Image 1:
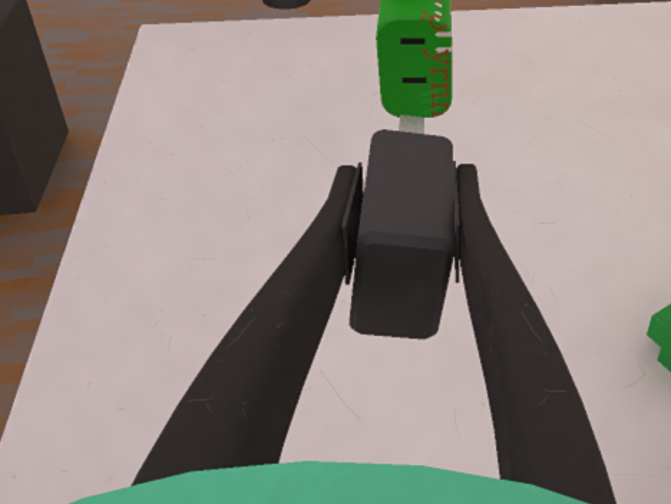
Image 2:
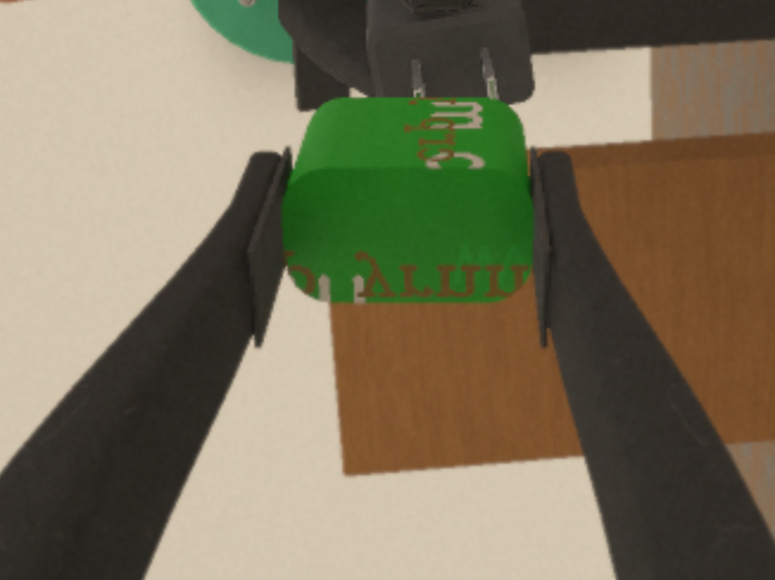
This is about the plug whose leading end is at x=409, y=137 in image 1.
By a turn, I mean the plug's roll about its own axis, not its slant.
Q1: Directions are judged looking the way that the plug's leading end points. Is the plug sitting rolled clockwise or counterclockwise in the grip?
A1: clockwise
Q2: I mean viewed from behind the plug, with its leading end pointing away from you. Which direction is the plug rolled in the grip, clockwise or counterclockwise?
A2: clockwise
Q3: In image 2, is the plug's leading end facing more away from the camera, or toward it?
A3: toward
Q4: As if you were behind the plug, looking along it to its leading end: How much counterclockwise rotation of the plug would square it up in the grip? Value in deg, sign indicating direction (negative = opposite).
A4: 9
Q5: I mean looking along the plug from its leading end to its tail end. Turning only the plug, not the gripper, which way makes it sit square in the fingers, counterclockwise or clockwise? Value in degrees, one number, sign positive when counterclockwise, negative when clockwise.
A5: -9
